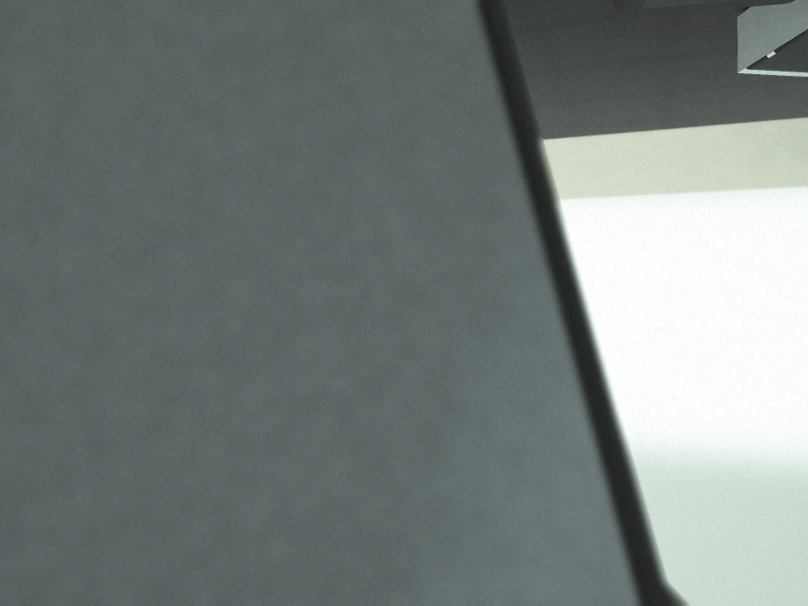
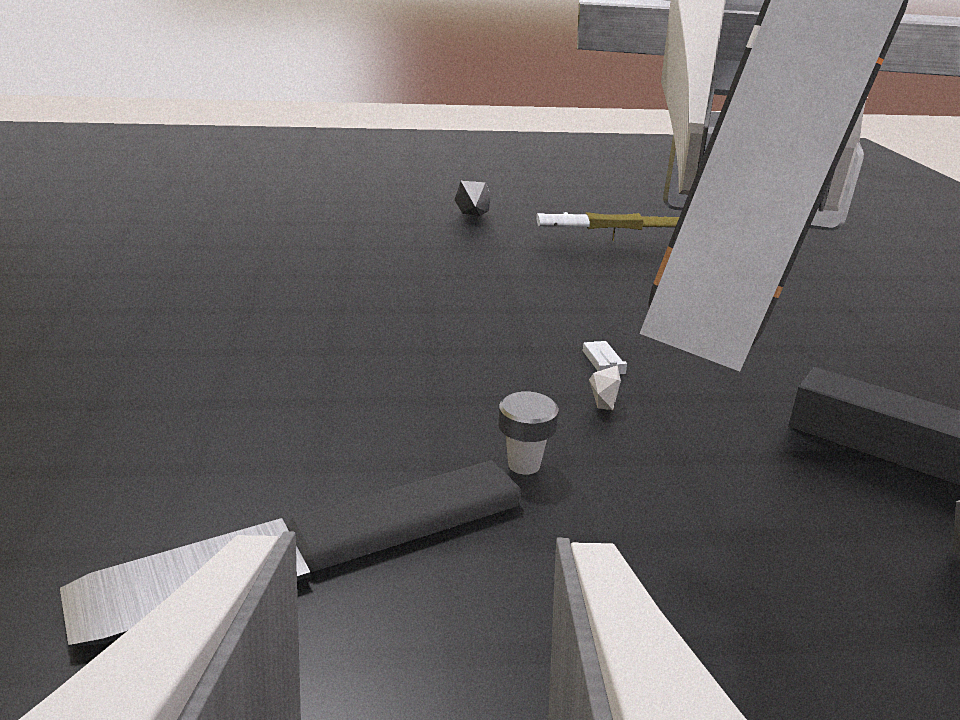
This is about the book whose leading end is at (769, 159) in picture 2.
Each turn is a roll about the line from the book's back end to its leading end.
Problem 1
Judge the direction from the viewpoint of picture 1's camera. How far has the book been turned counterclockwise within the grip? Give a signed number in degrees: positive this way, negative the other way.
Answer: 12
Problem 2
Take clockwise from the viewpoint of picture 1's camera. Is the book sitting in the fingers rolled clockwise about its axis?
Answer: No
